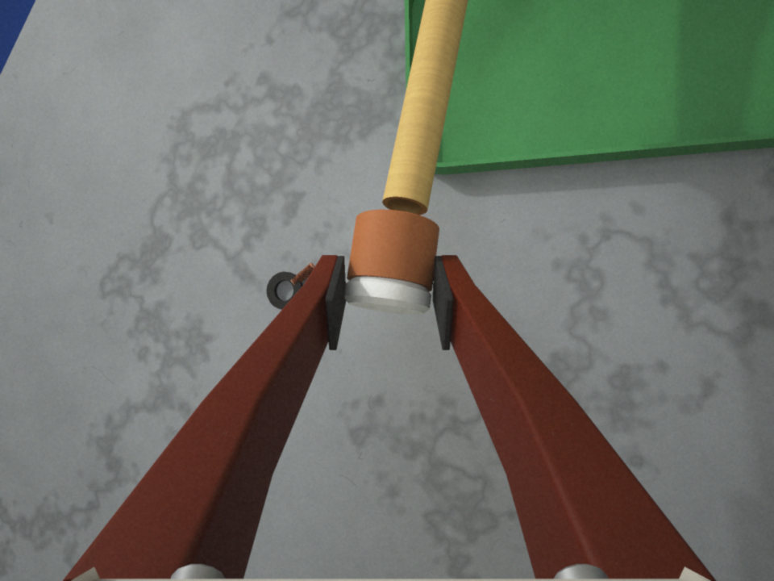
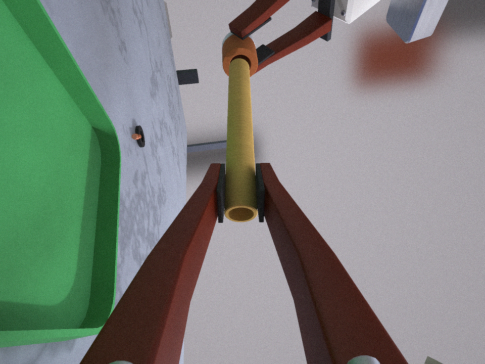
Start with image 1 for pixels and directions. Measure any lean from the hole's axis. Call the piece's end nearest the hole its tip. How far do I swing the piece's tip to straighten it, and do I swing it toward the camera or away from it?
2°, away from the camera

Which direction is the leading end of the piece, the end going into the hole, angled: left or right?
left

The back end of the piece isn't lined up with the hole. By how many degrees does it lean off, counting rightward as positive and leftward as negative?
+4°

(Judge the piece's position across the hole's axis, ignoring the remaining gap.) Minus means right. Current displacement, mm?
-1.6 mm

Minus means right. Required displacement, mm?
1.6 mm
